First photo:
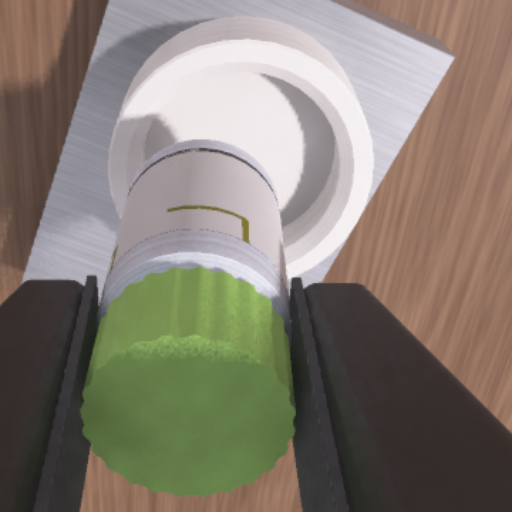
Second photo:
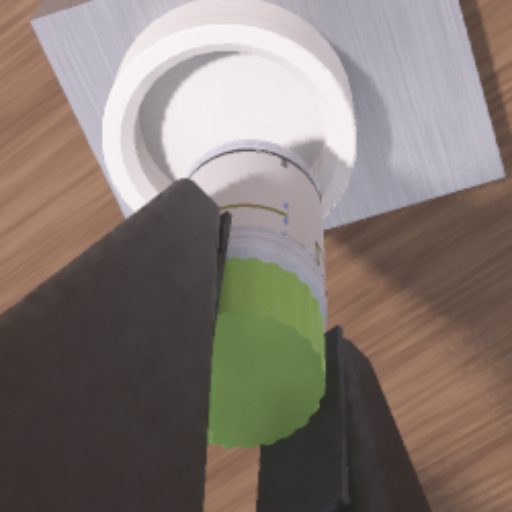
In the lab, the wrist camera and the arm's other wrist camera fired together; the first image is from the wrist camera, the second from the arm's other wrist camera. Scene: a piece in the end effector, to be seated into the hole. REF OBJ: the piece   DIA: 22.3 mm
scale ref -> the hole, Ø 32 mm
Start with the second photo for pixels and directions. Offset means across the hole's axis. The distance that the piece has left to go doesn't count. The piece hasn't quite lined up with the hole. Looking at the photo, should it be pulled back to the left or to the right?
It should be pulled back to the left.

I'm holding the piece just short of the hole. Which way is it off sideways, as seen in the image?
Right.

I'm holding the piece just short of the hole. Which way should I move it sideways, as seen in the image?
Left.

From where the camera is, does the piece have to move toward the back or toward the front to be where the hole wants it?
front
